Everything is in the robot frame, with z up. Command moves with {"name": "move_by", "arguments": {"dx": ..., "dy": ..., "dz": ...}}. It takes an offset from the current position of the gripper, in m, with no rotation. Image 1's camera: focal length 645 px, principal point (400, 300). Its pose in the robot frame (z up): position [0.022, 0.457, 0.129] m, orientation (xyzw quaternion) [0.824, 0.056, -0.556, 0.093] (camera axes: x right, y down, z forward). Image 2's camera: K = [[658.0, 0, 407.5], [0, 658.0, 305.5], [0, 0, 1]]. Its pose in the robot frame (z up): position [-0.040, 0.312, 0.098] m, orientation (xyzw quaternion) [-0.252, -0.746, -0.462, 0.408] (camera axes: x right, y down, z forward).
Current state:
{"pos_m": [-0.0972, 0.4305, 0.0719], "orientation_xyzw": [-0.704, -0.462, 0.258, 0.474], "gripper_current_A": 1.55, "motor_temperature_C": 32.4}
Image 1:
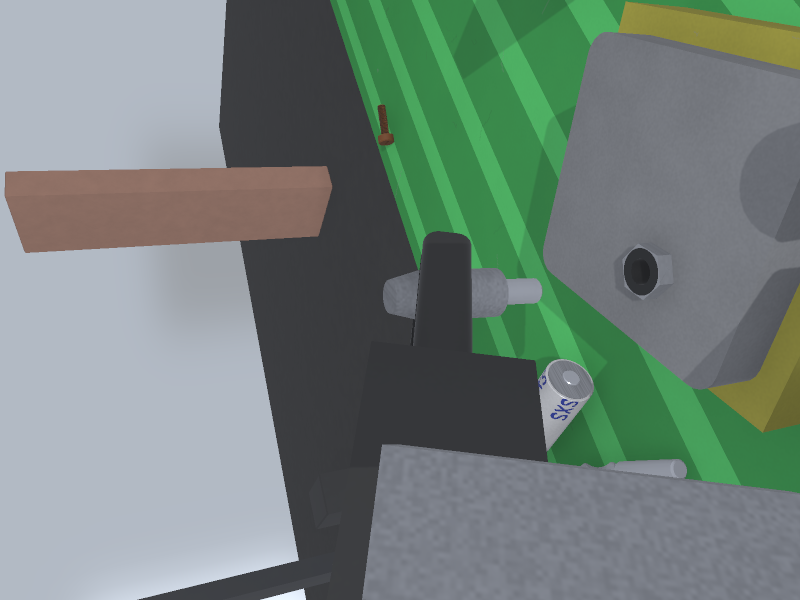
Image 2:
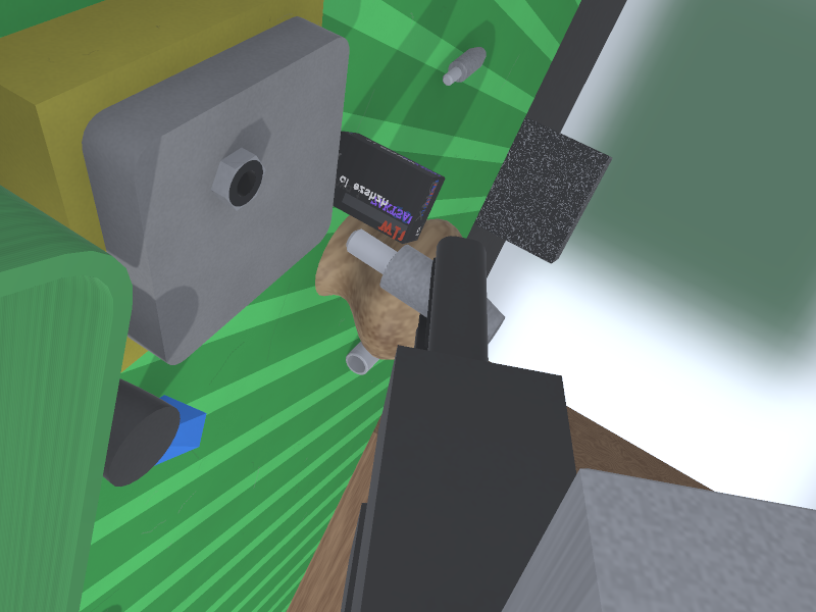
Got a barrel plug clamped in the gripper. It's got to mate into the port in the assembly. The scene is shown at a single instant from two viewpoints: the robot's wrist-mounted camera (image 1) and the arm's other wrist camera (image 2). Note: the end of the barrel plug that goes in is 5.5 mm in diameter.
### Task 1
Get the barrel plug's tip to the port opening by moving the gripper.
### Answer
{"name": "move_by", "arguments": {"dx": -0.0001, "dy": 0.0020, "dz": -0.0287}}
